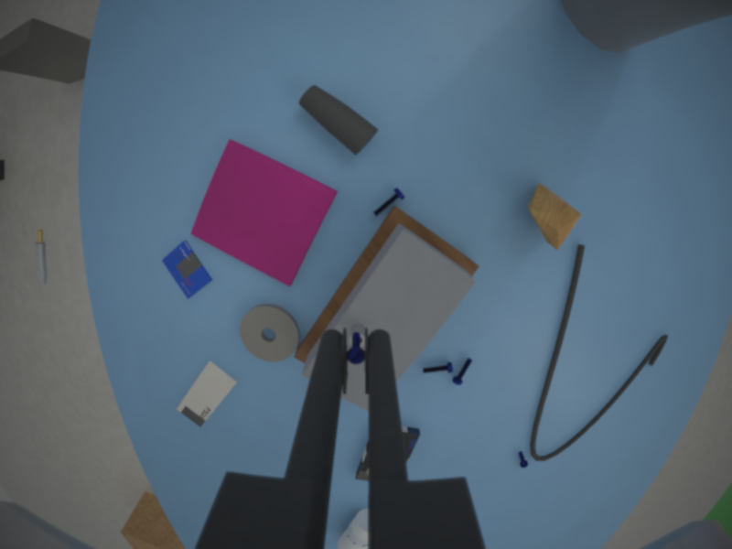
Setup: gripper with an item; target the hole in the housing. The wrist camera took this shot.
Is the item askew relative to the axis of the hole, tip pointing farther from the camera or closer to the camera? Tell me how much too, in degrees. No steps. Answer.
1.7° closer
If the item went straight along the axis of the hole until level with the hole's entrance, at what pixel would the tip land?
(356, 327)
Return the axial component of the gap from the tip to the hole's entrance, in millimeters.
8.6
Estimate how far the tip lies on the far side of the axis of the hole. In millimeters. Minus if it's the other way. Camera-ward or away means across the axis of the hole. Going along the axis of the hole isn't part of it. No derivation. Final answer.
-6.8
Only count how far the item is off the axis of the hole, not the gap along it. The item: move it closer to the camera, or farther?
Farther
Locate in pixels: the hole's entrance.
(357, 340)
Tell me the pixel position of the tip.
(356, 335)
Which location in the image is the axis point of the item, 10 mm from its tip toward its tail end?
(356, 346)
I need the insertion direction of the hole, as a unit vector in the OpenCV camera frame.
[0.01, -0.27, 0.96]
